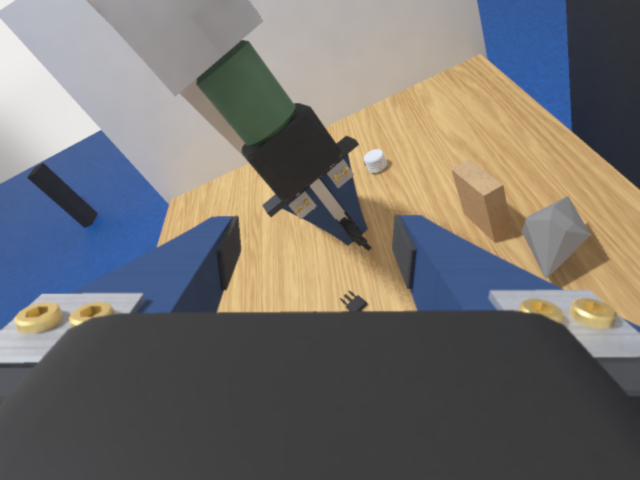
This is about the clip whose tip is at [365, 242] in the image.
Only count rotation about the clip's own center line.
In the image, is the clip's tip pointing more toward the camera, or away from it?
Toward
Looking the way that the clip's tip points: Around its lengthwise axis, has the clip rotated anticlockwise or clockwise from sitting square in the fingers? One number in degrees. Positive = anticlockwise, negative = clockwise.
3
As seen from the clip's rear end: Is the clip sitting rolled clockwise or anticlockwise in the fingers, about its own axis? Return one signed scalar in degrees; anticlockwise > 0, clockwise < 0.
3
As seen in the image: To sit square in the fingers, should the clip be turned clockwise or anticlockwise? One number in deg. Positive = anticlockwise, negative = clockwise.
3
